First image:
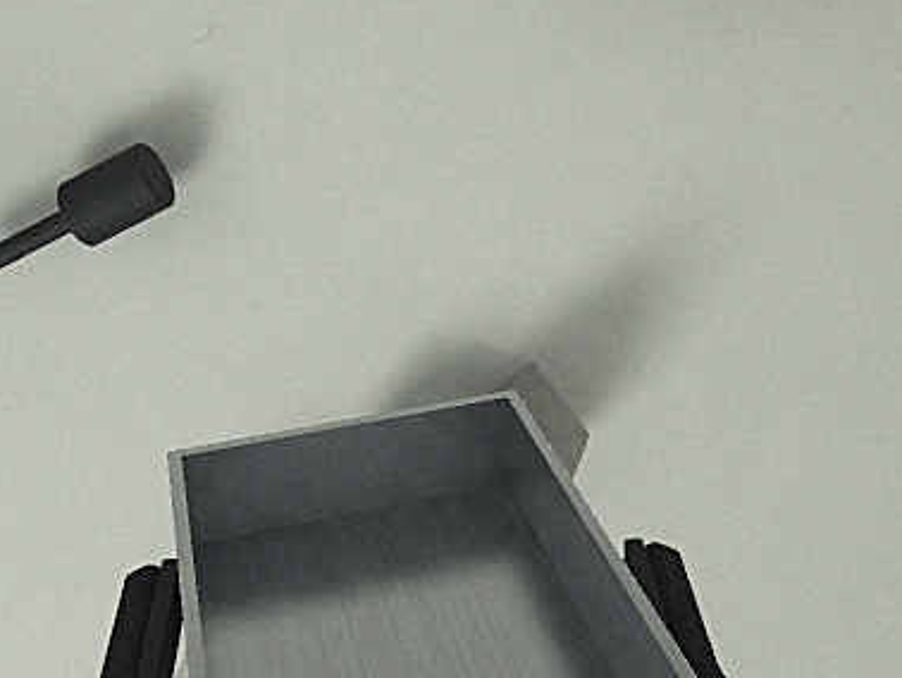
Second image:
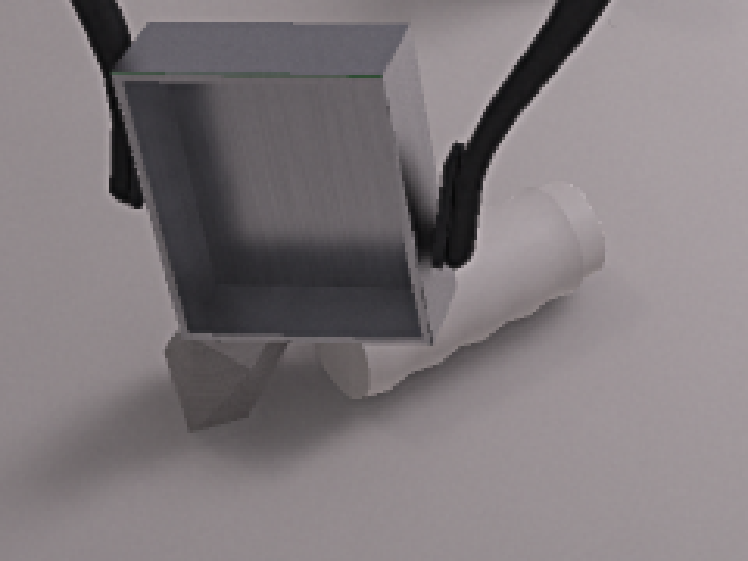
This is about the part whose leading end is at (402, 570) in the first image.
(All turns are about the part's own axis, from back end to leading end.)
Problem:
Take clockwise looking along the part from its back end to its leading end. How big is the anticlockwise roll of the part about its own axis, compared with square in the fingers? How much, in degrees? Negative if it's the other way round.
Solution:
-13

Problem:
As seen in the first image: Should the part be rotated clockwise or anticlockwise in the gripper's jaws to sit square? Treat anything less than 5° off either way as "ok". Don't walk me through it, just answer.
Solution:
Clockwise
